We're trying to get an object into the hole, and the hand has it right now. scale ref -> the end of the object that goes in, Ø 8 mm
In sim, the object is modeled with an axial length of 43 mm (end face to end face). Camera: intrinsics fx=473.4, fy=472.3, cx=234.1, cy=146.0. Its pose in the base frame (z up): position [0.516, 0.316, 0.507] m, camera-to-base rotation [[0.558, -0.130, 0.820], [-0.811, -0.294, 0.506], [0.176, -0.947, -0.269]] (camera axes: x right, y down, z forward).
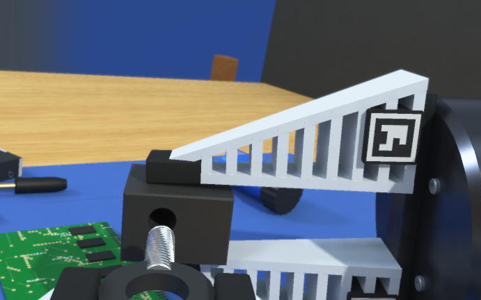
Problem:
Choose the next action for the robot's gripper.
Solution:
It's lined up and straight, so push it straight in.
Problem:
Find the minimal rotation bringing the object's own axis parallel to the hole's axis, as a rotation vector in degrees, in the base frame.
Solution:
[0, 0, 0]
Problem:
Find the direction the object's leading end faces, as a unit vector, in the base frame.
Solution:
[0.75, 0.66, -0.01]
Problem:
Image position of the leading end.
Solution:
x=161, y=237
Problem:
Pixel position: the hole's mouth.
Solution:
x=162, y=220
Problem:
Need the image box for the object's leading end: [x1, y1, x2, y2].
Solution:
[147, 225, 174, 249]
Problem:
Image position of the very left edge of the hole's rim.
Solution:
x=148, y=219
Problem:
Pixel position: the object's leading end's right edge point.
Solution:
x=174, y=237
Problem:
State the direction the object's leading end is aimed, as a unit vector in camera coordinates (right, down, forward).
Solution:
[-0.12, -0.28, 0.95]
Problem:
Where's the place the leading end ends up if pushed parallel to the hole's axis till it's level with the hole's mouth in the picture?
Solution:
x=162, y=220
